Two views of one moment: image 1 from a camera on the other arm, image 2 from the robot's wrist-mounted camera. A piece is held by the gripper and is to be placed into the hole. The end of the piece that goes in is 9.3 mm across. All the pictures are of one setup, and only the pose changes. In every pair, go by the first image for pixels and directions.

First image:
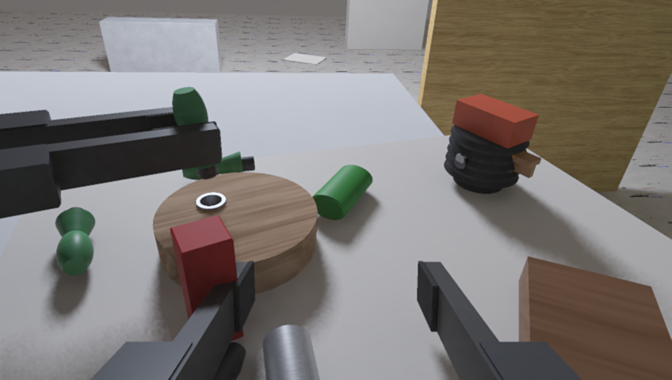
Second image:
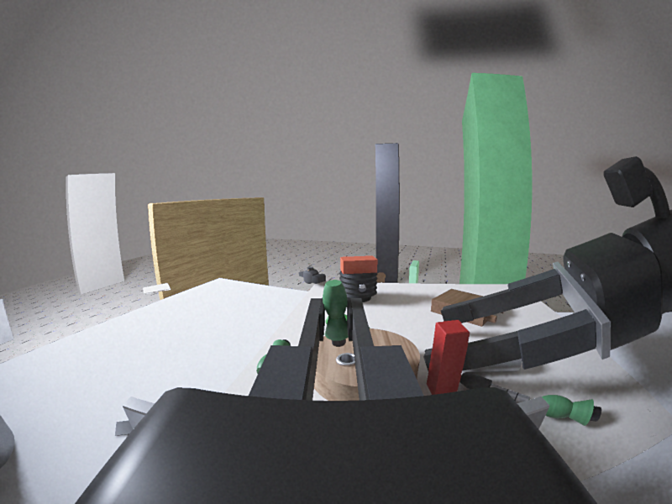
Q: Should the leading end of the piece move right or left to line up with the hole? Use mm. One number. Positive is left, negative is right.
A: 0.5
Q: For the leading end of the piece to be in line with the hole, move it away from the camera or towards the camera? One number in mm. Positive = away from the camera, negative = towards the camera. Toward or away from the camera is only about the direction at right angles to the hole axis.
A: -5.7
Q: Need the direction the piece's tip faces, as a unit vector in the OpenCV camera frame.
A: [0.09, 0.84, 0.53]

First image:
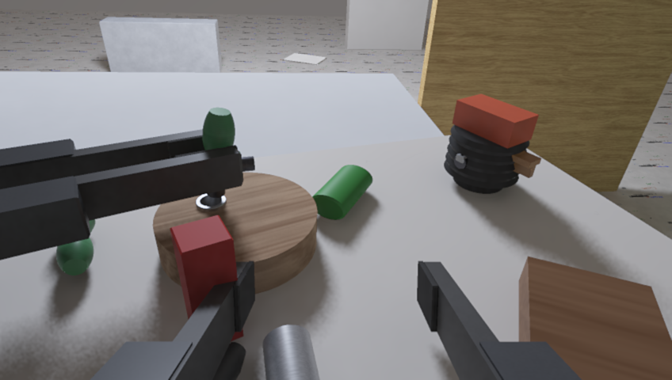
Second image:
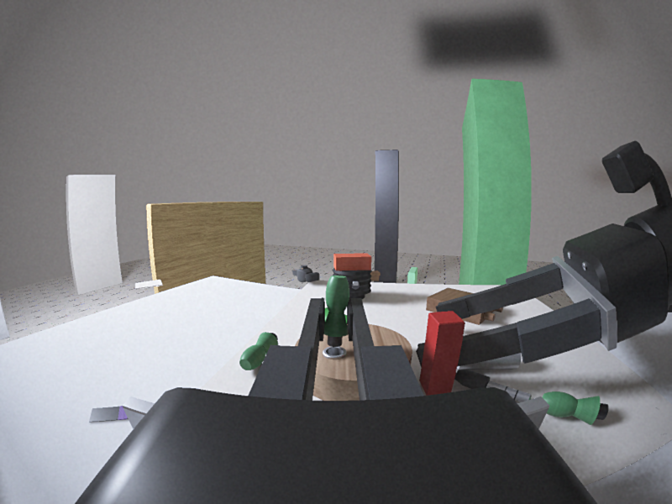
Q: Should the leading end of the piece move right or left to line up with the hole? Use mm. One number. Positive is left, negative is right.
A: 2.6
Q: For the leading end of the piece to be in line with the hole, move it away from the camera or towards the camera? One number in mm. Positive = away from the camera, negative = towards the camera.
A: -0.6
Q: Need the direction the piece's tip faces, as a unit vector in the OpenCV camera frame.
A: [-0.19, 0.85, 0.50]

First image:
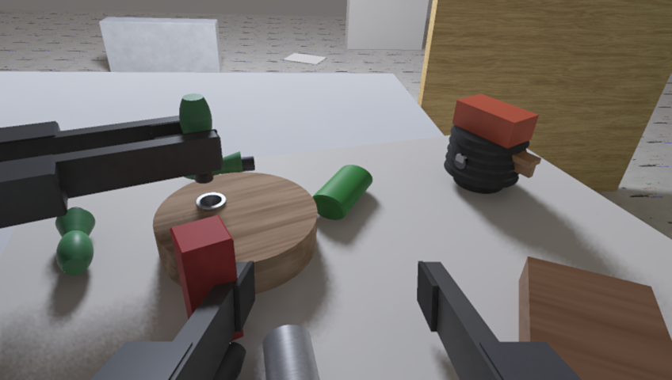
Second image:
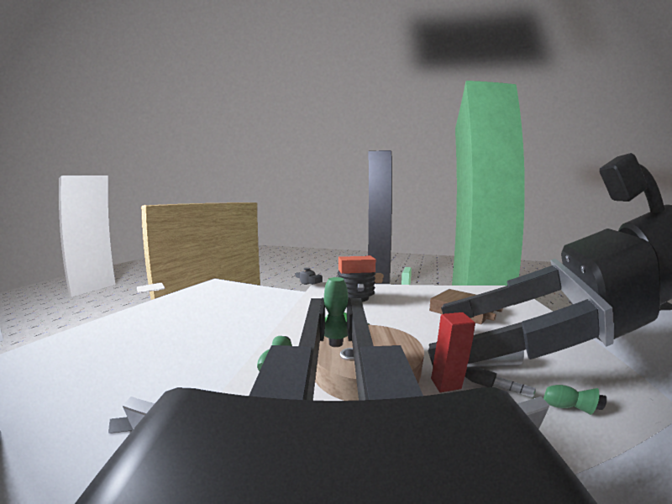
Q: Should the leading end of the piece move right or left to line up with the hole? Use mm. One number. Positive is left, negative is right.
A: -1.8
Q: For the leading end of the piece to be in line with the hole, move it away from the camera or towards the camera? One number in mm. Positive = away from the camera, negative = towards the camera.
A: -9.8
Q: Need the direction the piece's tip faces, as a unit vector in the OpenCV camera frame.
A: [-0.04, 0.85, 0.53]

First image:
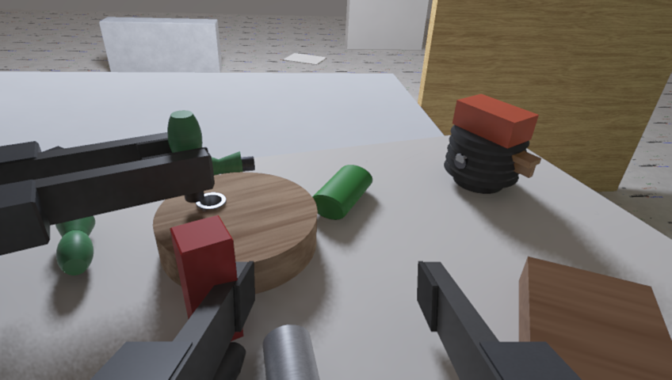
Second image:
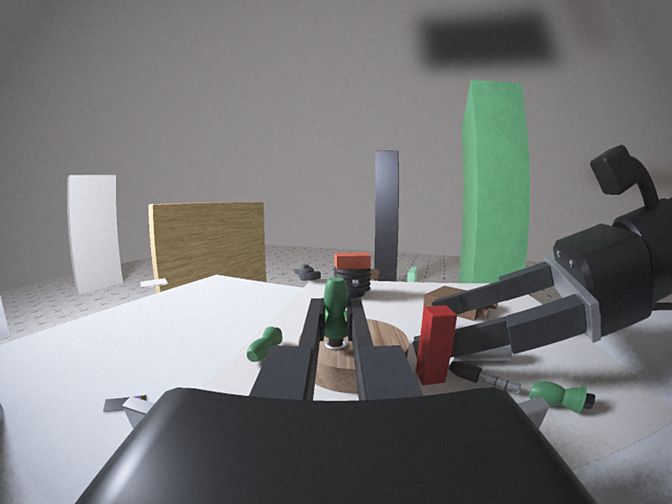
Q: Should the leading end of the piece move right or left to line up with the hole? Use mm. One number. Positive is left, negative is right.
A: -7.3
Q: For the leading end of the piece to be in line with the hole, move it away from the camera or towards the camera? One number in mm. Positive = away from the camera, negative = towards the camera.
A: 1.2
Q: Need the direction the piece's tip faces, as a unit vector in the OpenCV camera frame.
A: [-0.04, 0.85, 0.53]
